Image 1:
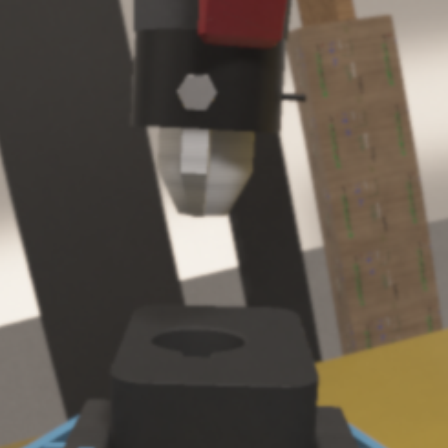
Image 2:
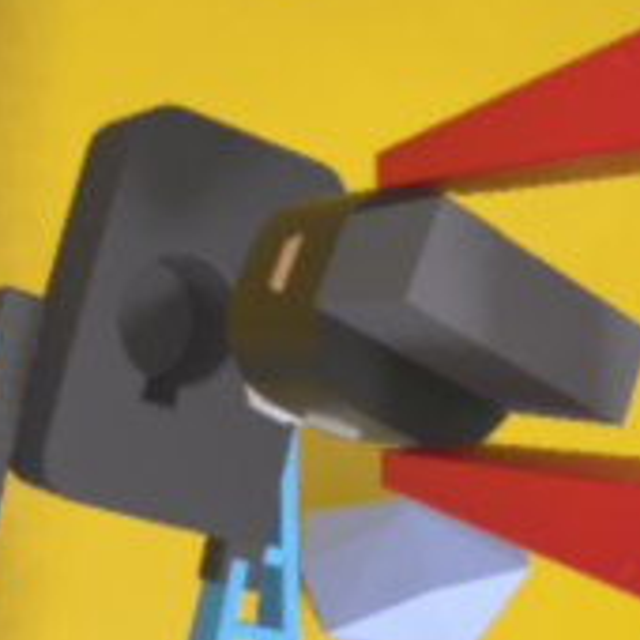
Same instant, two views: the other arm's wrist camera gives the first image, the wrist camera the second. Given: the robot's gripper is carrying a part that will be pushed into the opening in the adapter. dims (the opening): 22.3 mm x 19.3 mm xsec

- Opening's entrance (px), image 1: (198, 338)
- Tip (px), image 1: (202, 214)
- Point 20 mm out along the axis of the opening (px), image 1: (200, 242)
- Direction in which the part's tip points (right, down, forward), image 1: [-0.06, 0.96, 0.29]
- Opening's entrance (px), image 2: (182, 319)
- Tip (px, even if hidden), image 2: (267, 321)
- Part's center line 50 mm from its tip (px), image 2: (524, 317)
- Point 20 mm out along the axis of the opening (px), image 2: (245, 320)
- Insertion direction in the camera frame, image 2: [-0.52, -0.02, 0.85]
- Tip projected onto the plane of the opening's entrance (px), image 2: (183, 320)
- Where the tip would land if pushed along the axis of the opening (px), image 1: (199, 338)
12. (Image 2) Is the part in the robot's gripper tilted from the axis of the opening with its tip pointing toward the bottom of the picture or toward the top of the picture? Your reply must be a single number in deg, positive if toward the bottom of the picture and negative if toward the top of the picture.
1
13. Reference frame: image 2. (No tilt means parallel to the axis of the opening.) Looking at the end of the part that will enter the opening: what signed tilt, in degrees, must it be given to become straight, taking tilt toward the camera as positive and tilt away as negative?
-2°
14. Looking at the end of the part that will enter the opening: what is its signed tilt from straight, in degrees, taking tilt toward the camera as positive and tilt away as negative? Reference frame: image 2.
2°
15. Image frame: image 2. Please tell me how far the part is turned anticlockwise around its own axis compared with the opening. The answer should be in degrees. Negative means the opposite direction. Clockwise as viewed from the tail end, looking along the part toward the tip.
-8
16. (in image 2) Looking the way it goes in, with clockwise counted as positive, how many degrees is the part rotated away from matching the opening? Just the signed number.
+8
